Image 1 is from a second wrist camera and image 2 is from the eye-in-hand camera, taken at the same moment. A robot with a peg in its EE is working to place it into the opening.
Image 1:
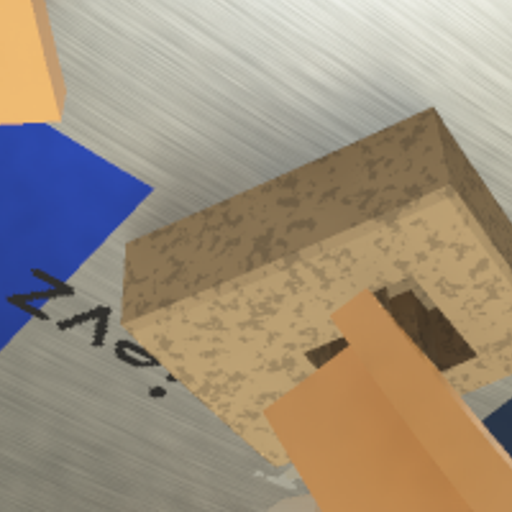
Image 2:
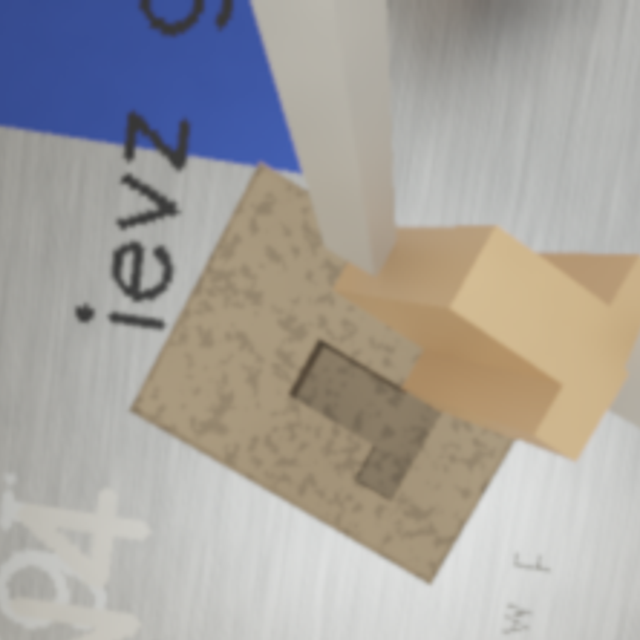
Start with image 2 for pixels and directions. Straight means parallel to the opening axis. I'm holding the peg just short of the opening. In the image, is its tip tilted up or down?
Up
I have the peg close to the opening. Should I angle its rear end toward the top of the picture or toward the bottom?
Top
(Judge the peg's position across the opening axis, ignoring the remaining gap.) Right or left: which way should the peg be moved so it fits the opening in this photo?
left
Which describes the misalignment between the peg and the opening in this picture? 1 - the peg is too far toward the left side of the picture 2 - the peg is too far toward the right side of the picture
2
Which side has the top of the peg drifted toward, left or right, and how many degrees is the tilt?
Right, 18°
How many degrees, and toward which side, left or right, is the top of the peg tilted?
18 degrees, right
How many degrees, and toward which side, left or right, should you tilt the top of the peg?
18 degrees, left
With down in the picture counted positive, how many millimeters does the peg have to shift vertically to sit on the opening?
11 mm
